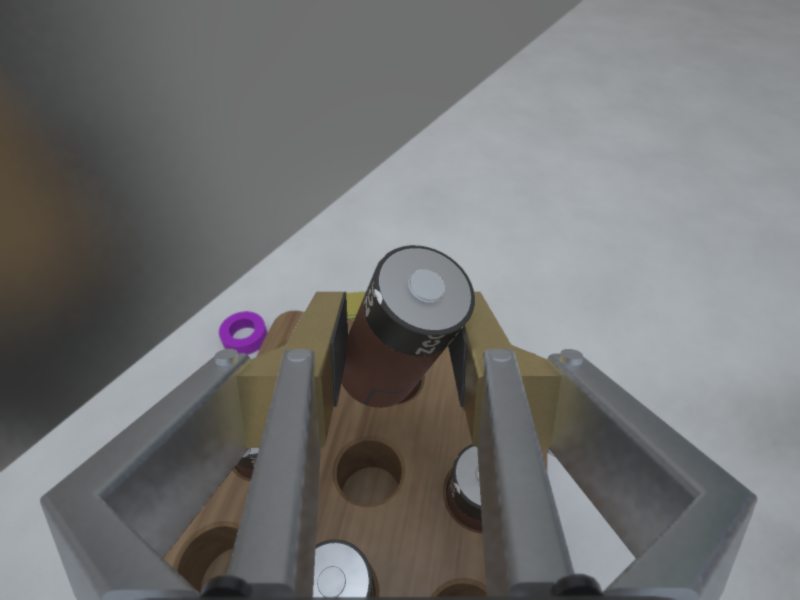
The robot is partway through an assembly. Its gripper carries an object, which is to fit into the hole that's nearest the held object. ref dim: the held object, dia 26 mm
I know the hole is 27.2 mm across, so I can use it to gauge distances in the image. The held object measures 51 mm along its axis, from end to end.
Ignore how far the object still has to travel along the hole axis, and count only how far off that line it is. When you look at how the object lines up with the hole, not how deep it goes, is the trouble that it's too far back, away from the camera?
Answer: Yes
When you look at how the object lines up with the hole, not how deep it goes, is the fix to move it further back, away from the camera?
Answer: No
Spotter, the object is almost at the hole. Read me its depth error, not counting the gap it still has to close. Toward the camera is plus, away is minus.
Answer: -7.4 mm
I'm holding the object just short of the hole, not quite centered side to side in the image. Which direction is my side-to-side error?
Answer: Rightward.
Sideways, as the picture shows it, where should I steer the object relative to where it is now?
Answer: Further left
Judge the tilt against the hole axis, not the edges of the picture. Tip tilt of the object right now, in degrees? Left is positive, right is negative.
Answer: +14°
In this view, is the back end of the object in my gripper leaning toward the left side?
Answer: No
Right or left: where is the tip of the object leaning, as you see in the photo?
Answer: left
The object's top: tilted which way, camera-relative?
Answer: Toward the camera.
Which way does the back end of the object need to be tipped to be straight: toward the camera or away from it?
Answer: The back end needs to be tipped away from the camera.
